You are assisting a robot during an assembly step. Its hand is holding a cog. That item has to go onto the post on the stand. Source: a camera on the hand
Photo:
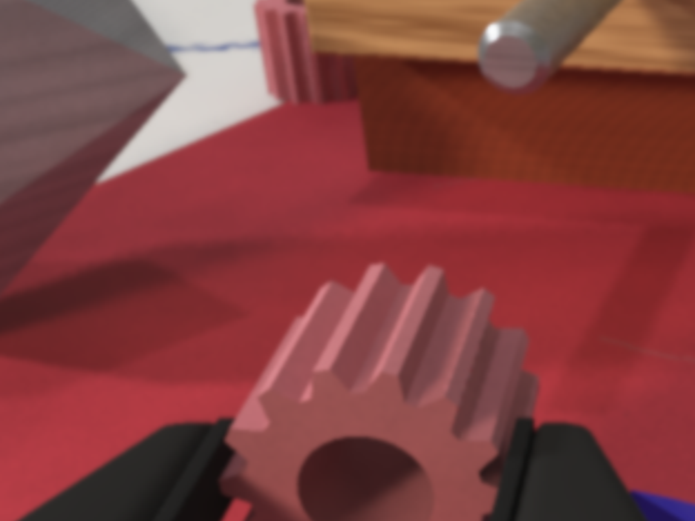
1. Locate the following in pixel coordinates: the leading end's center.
[413, 376]
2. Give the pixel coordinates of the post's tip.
[510, 61]
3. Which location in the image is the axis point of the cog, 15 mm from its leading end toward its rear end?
[376, 466]
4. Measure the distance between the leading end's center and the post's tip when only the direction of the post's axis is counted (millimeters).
40 mm
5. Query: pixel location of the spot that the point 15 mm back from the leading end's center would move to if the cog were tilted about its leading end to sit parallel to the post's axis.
[346, 465]
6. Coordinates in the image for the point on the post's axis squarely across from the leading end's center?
[367, 195]
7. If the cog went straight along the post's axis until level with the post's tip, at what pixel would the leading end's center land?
[540, 210]
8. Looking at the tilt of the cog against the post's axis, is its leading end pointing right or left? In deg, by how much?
left, 10.0 degrees
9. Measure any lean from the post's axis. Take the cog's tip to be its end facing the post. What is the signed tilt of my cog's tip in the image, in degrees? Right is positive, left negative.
-10.0°
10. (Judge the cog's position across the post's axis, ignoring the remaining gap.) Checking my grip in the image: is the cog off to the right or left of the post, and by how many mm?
Right, 2 mm
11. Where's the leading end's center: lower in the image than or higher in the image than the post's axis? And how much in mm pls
lower, 18 mm
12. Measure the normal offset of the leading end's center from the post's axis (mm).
18 mm
